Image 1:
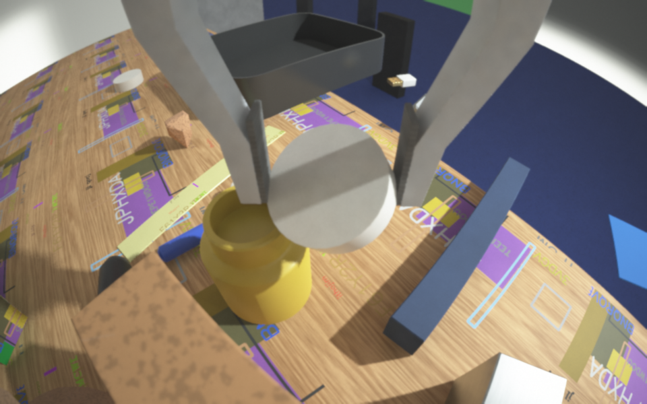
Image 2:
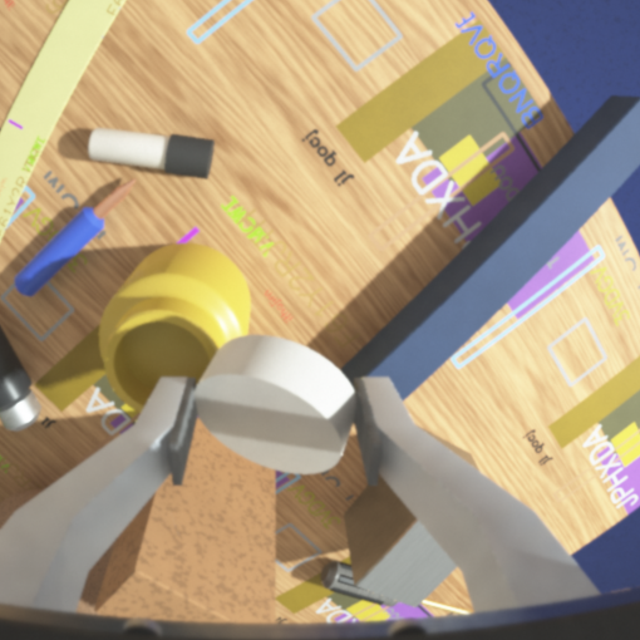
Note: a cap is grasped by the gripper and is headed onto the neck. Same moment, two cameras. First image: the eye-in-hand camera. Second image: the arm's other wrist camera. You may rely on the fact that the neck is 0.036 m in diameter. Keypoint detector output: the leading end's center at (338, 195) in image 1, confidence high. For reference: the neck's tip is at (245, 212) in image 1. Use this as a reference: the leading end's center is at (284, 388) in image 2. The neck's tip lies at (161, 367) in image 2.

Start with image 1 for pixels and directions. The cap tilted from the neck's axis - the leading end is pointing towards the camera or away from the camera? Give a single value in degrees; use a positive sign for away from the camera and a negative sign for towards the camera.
22
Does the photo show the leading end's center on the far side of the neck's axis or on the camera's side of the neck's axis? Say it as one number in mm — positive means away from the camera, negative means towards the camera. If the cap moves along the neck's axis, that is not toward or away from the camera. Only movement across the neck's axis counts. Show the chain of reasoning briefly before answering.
Image 1: leading end at (338, 195), neck at (245, 212)
Image 2: leading end at (284, 388), neck at (161, 367)
Let g be the gap along the axis, d the offset away from image 1's camera, and s the offset to the right in image 1
s ≈ 35.3 mm
In image 1 it looks -3.0 mm out along the axis: 0.68 g + 0.72 d - 0.15 s = -3.0
In image 2 it looks -7.3 mm out along the axis: 0.46 g - 0.72 d - 0.52 s = -7.3
Solving: g = 11.7 mm, d = -7.9 mm
So: -7.9
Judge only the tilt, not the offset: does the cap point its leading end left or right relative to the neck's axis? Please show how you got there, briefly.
Leading end at (338, 195)
10 mm back along its center line: (328, 186)
If it were straight, that would be at (339, 174)
The difference has a component of 13.2 px left
At about 3.01 px/mm, that's 13.2 / 3.01 = 4.4 mm
Its tail end leans asin(4.4 / 10) = 26° that way, so its leading end points right
So: right
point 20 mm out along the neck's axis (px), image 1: (235, 175)
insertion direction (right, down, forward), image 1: [-0.01, 0.69, 0.73]
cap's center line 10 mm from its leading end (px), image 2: (271, 416)
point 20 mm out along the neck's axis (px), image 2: (148, 400)
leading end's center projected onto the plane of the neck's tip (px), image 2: (283, 370)
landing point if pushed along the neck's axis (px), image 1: (337, 216)
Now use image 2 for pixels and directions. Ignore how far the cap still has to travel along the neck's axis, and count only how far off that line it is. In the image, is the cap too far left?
No
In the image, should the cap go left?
Yes
